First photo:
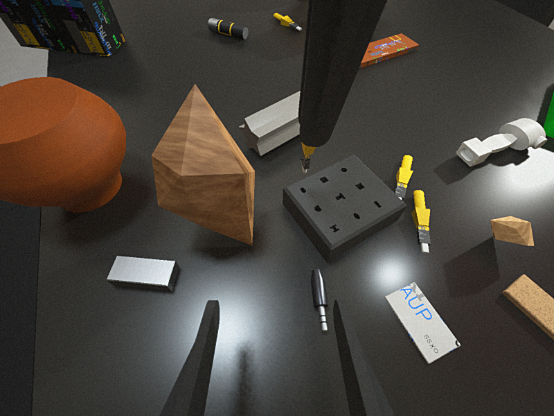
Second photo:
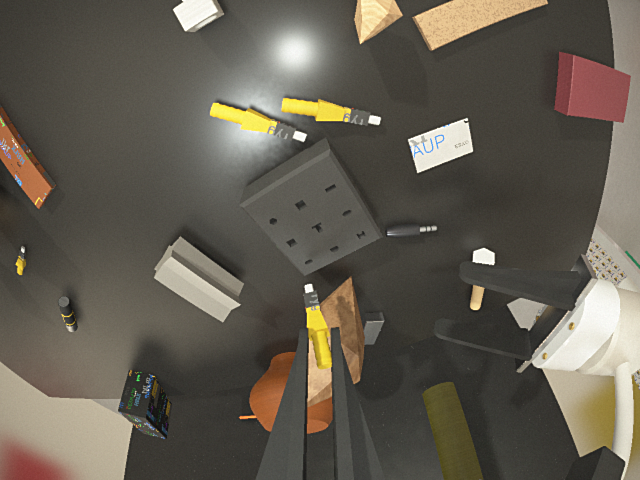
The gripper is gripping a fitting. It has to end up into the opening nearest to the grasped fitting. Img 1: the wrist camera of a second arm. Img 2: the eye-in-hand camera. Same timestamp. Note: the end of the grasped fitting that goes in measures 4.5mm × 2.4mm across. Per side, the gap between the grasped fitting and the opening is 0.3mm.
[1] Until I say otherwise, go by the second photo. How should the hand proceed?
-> Tilt the fitting's rear end 5° to the left, pivoting on its leading end. Twist it 21° anticlockwise, as seen from its rear end. Shift the fitting 1 mm to the right. Then slide it straight in.
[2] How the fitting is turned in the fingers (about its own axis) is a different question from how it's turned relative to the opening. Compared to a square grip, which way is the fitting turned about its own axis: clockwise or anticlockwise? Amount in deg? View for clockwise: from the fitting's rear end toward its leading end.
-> Can't tell exactly from this view: probably between 1° anticlockwise and 37° anticlockwise. A closer look or another angle would help.
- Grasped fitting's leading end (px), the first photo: (304,170)
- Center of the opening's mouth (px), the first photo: (303,190)
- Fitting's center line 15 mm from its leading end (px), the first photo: (306,155)
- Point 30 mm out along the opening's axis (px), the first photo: (306,159)
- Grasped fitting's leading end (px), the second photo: (308,285)
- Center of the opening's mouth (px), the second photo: (308,262)
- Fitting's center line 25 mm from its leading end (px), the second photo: (315,321)
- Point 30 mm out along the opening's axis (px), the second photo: (311,300)
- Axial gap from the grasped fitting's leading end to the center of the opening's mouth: 19 mm
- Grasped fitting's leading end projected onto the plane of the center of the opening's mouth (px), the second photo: (306,262)
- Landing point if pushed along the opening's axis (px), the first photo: (302,188)
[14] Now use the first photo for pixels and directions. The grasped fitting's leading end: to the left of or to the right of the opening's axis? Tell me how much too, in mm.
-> 1 mm left
